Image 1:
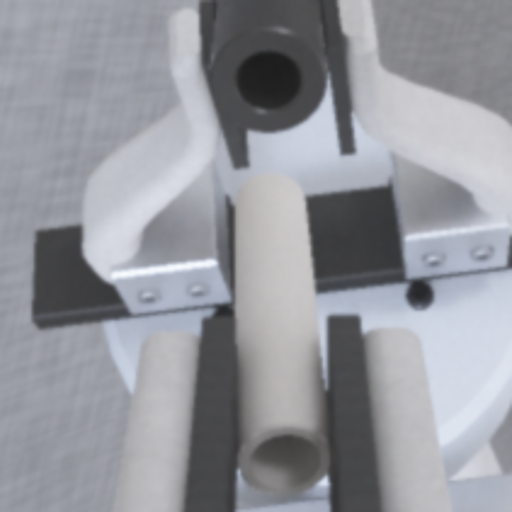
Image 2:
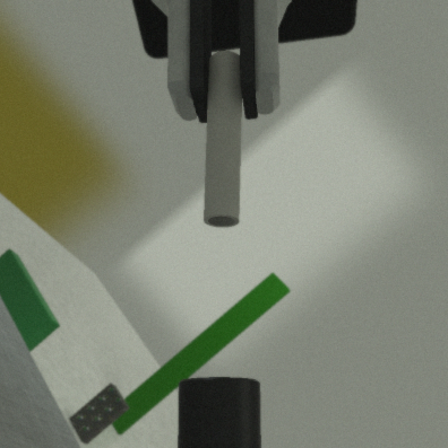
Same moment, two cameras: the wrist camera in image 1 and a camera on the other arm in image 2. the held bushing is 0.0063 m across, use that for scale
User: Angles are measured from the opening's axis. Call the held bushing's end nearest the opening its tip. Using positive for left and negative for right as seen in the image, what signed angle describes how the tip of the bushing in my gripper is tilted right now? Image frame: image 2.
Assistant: 1.6°
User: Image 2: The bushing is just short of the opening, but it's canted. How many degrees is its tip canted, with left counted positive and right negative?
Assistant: +1.6°
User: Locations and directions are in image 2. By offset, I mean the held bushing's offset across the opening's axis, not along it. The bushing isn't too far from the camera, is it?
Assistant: Yes, it is.
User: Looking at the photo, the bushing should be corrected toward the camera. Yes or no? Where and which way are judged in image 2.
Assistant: Yes
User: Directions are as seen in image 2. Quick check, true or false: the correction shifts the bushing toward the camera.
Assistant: True
